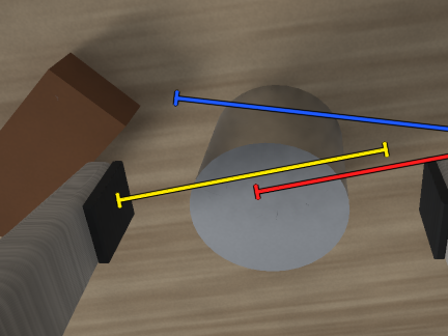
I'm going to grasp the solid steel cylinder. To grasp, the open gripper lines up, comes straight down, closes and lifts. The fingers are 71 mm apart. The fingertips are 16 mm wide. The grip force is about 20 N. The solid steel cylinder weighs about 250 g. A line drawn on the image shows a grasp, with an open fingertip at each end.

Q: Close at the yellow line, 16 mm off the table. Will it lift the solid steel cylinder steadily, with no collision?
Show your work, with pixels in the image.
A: Open fingertips: (118, 200) and (385, 149)
Way in: clear.
The fingers overlap it by 15 mm from their tips.
Width at the pads: 36 mm
Once gripped, the pads press on it head-on.
Weight: about 250 g
Center of mass: (274, 174), 1 mm horizontally from the middle of where it's gripped
The pads can hold that.
Answer: Yes
